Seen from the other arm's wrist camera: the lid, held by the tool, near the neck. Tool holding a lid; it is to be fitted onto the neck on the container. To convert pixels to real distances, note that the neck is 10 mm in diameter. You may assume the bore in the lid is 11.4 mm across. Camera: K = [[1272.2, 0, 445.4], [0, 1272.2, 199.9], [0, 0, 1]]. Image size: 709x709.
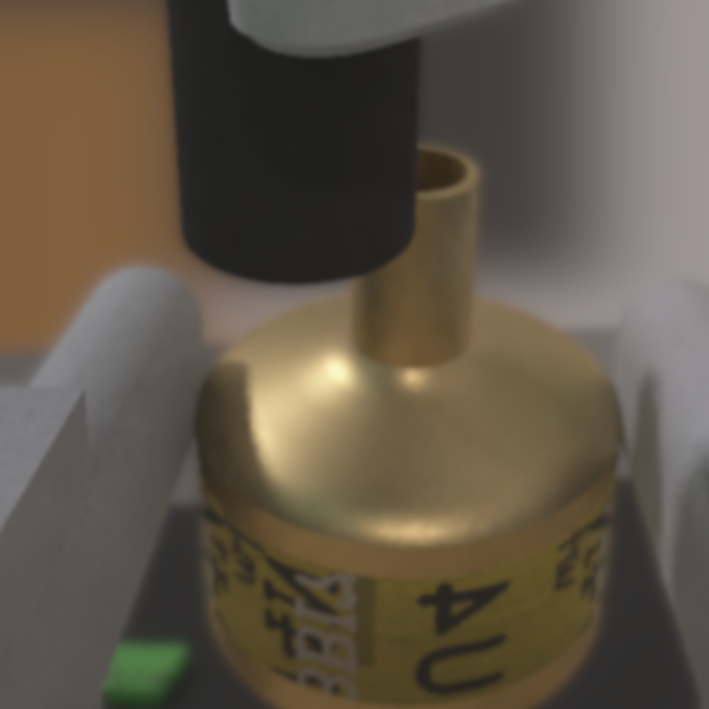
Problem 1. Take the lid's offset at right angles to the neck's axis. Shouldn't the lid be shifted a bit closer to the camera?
No

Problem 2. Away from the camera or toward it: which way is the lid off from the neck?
toward

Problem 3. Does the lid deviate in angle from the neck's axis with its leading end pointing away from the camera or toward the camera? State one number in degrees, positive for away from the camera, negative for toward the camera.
1

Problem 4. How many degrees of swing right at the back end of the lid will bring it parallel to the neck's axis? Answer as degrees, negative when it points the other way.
0

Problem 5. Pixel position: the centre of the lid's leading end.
[299, 228]

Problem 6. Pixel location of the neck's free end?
[415, 169]

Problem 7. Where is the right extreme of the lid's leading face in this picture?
[415, 229]

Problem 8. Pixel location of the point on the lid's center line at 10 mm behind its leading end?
[297, 91]

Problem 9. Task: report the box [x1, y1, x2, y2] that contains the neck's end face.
[350, 143, 479, 198]

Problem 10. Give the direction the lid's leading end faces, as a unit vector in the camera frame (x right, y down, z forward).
[-0.04, 0.89, 0.46]

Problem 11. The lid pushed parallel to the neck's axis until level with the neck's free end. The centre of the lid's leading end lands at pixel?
[299, 247]

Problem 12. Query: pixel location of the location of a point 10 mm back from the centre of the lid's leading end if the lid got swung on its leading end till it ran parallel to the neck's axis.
[296, 90]

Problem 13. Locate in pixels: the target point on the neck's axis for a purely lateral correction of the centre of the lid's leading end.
[415, 152]
